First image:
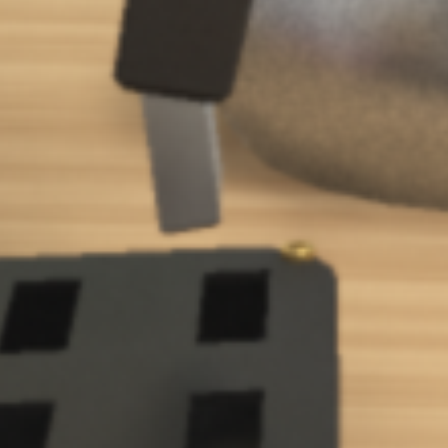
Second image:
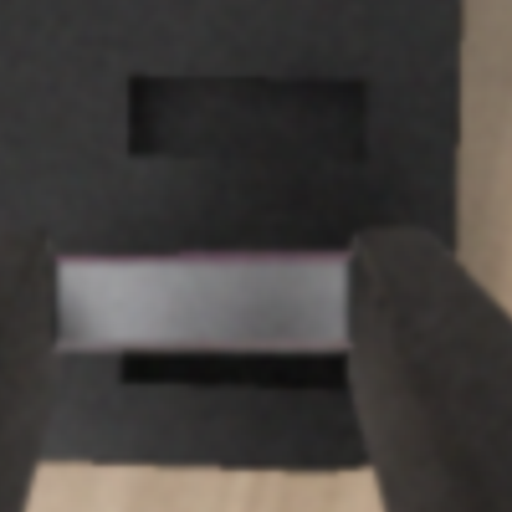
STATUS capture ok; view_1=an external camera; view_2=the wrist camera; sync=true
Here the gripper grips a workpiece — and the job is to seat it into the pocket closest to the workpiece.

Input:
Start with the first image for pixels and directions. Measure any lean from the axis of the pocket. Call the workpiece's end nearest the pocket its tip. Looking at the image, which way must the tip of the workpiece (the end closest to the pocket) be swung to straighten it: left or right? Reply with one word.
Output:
left
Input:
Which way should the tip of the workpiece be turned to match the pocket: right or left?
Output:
Left
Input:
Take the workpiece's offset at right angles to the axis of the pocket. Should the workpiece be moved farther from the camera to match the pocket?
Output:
Yes
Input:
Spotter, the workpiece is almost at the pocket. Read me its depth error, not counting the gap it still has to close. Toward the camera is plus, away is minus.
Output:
+1.8 mm
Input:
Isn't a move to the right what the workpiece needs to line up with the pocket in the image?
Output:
Yes
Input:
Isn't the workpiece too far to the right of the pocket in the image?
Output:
No
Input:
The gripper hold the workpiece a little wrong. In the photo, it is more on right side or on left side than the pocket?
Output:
Left side
